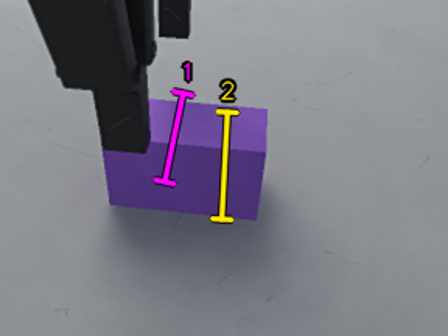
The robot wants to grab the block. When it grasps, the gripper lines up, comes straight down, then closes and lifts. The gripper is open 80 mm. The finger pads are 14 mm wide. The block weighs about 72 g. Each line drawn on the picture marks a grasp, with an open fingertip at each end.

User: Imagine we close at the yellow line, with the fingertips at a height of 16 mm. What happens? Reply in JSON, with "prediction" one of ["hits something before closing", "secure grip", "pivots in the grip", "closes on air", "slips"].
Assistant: {"prediction": "secure grip"}
